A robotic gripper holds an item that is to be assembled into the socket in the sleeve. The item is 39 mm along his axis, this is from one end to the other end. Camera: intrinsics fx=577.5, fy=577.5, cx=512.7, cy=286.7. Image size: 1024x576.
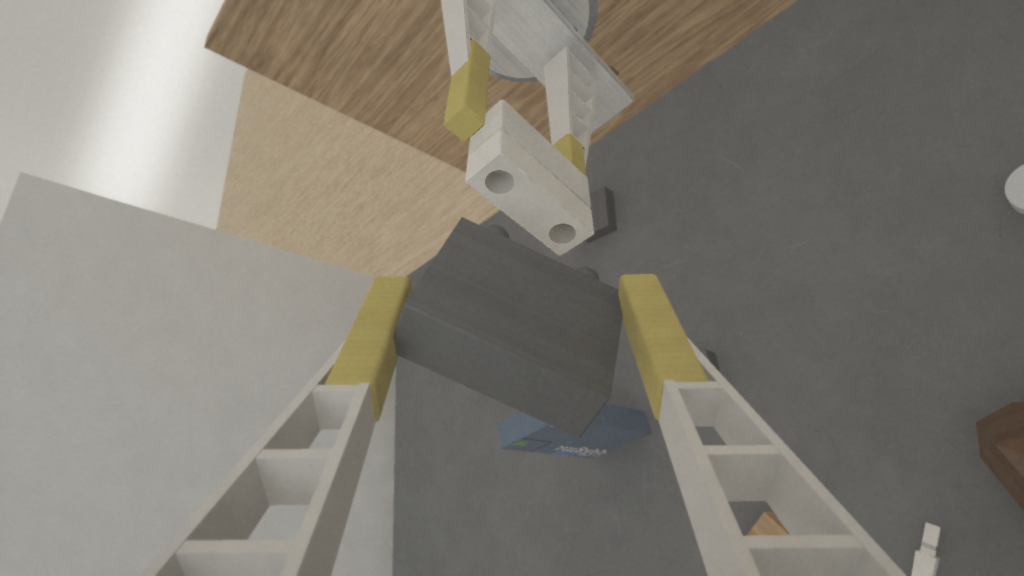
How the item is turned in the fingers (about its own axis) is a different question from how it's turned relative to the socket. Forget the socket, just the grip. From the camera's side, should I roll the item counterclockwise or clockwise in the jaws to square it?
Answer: counterclockwise
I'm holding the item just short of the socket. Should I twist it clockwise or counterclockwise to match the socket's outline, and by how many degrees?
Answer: Clockwise, 26 degrees.
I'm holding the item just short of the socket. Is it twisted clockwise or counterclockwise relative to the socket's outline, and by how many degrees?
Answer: Counterclockwise, 26 degrees.
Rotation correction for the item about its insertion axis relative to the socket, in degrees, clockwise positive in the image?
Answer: +26
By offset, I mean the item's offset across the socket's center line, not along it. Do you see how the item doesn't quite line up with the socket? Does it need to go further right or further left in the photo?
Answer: It needs to go further left.
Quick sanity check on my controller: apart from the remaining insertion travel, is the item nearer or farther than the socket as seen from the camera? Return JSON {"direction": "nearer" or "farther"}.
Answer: {"direction": "farther"}
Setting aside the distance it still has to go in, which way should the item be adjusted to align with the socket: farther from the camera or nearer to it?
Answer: Nearer
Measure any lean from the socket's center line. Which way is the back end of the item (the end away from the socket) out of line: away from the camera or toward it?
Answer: Toward it
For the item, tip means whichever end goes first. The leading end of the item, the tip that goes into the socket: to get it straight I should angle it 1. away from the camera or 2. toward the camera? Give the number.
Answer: 2
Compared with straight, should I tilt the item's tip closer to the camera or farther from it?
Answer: Closer to the camera.
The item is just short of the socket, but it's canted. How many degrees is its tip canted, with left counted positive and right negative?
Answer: -13°
